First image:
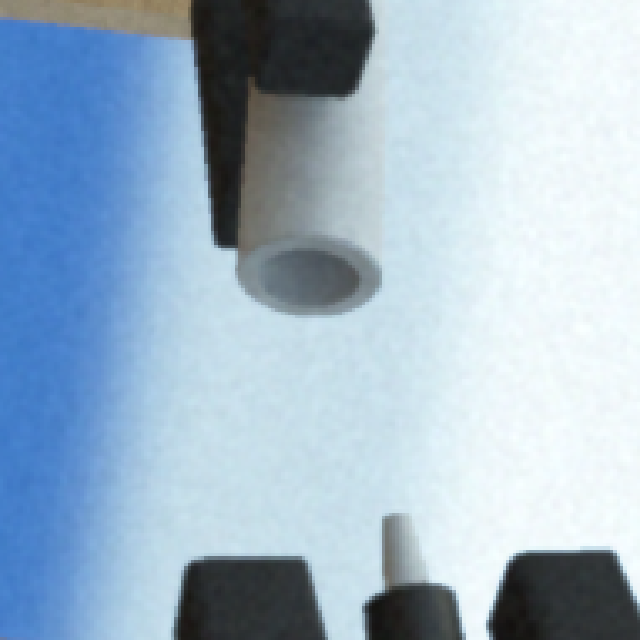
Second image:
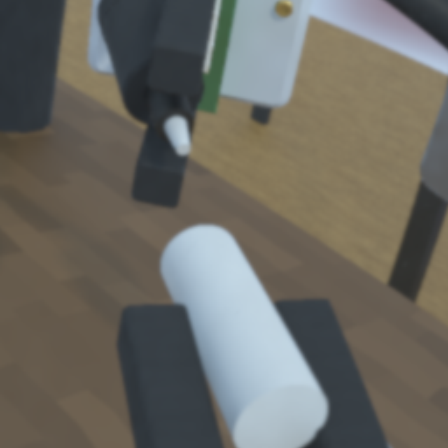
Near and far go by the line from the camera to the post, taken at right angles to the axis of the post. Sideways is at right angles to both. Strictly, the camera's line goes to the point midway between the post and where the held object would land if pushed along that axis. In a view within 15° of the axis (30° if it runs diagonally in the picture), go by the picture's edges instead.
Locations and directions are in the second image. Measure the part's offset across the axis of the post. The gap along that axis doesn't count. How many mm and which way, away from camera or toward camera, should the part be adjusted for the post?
2.1 mm toward the camera.

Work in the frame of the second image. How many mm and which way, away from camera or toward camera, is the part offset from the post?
2.1 mm away from the camera.

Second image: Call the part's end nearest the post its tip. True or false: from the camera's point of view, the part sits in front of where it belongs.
False

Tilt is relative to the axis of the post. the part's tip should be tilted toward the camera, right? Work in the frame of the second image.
yes

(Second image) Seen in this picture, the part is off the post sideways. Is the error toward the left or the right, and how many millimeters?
Toward the left, 2.9 mm

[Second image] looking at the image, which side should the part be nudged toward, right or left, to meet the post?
right

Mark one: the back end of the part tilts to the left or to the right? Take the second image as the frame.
right

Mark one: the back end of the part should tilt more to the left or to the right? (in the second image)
left
